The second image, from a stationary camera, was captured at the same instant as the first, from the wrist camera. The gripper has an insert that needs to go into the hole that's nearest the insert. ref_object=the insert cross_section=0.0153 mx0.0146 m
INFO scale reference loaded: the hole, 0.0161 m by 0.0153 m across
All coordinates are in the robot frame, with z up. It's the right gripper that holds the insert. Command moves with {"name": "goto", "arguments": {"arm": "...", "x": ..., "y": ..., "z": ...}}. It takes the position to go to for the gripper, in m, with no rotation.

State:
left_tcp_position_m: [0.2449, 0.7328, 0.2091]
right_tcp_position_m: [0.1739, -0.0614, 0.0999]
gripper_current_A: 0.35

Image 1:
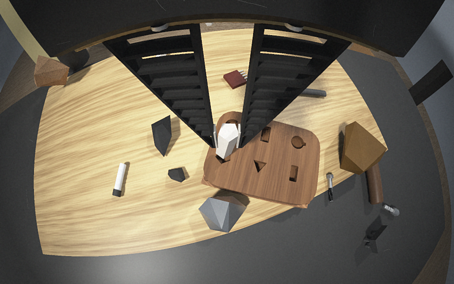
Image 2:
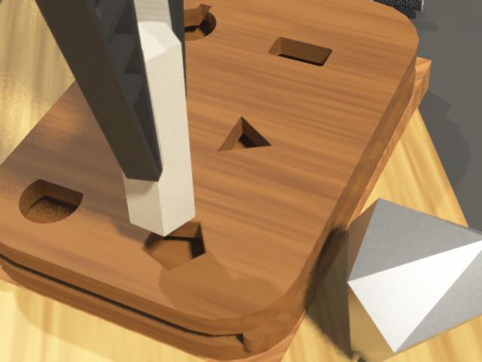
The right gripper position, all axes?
[0.1739, -0.0614, 0.0999]
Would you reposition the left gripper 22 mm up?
{"name": "goto", "arguments": {"arm": "left", "x": 0.2449, "y": 0.7328, "z": 0.2311}}
